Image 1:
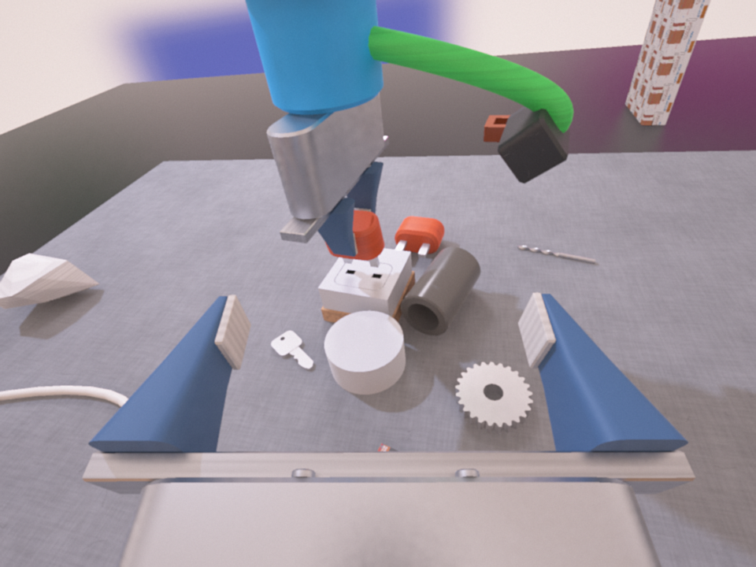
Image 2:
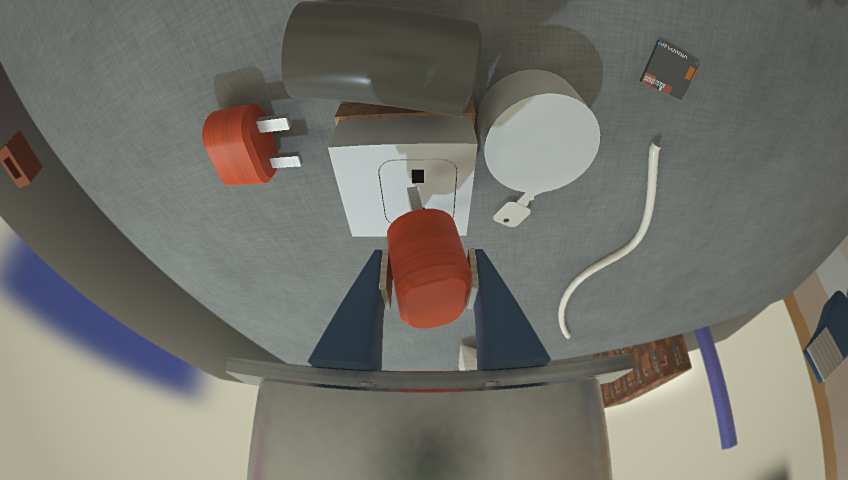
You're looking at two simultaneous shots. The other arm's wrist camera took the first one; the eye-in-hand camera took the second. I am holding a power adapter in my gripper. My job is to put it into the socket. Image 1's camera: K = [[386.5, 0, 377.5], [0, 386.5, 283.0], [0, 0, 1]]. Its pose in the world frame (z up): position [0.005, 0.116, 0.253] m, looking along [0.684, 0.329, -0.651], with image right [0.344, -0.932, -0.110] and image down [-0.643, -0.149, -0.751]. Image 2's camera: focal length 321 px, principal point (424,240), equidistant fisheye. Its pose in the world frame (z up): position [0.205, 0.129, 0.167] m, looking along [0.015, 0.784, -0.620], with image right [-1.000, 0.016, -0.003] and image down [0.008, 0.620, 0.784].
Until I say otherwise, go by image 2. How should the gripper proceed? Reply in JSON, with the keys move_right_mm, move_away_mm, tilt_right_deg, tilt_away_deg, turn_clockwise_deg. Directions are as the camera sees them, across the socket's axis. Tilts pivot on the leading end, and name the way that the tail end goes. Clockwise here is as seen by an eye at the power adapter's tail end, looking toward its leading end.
{"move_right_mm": 2.2, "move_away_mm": -1.2, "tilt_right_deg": -11, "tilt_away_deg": 0, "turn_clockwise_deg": 0}
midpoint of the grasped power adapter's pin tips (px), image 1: (361,263)
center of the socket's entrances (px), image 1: (363,273)
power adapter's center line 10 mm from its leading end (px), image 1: (359,255)
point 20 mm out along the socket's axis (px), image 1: (359,253)
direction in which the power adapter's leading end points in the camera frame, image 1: [0.18, 0.61, 0.77]
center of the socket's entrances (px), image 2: (418,195)
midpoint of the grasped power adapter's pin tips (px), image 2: (413,210)
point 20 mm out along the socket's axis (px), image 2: (417,230)
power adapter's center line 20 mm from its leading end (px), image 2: (421,248)
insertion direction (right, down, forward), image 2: [0.00, -0.78, 0.62]
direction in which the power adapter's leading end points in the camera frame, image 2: [-0.19, -0.77, 0.60]
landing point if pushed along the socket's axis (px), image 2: (413,197)
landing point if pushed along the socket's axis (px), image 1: (363,271)

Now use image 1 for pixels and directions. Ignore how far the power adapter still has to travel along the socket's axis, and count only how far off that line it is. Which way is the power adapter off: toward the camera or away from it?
Away from the camera, 2.5 mm.
